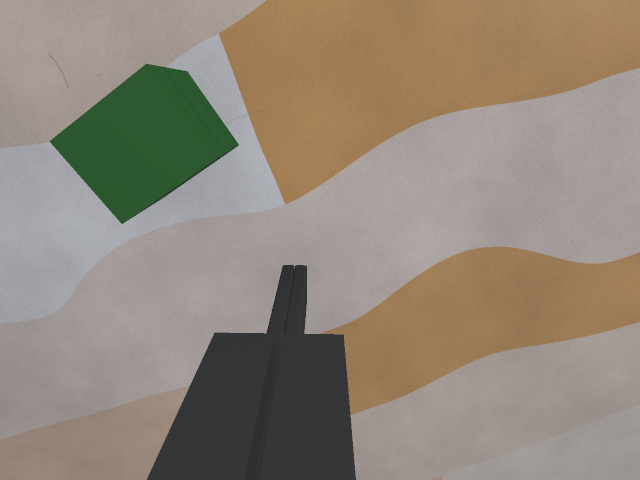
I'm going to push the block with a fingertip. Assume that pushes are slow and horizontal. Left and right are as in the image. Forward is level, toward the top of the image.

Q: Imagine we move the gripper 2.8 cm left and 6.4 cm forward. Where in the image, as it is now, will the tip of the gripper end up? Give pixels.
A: (202, 107)

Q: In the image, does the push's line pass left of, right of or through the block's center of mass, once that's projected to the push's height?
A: Right of it

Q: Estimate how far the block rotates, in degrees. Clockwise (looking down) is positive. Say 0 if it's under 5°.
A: -47
